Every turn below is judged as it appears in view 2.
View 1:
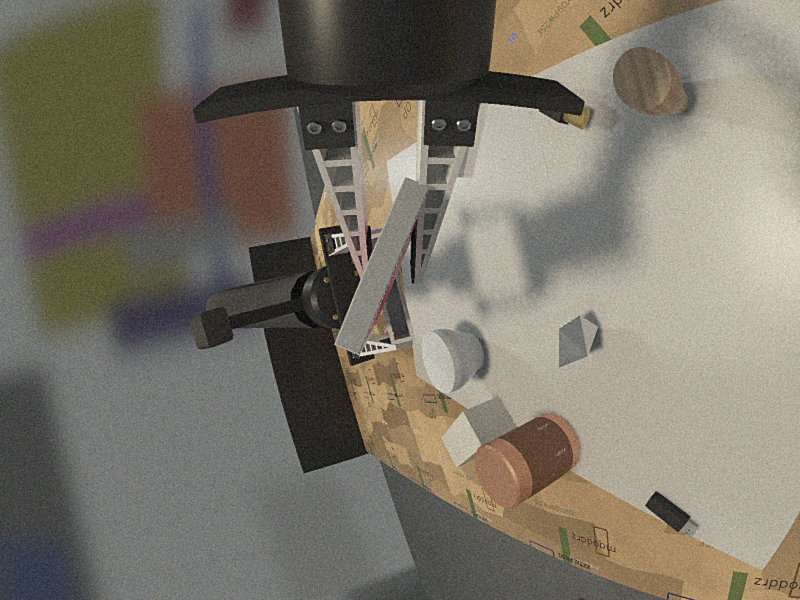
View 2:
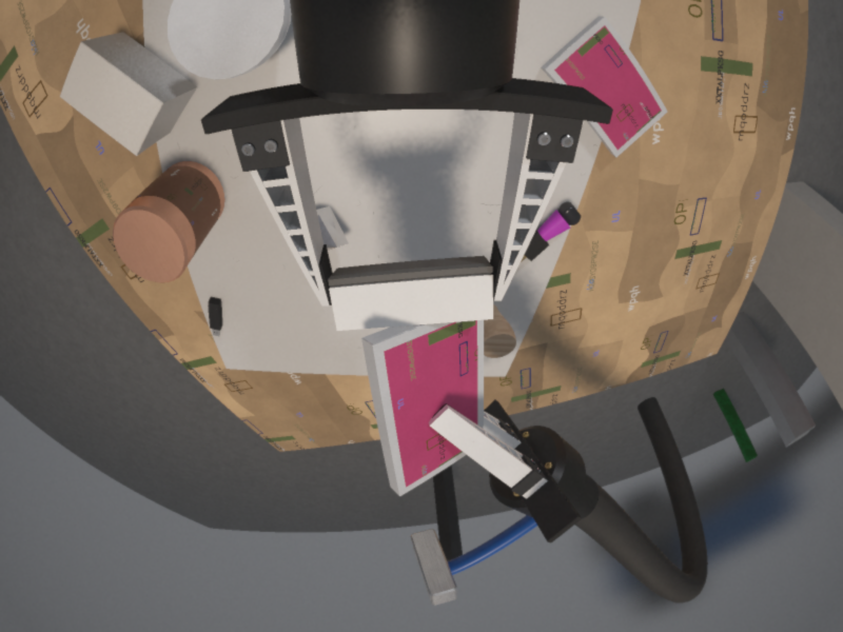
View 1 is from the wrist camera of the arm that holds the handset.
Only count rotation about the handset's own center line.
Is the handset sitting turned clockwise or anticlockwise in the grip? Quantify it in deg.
24° anticlockwise

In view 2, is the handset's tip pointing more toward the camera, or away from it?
toward

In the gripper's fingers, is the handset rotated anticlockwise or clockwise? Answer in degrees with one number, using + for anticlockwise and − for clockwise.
24
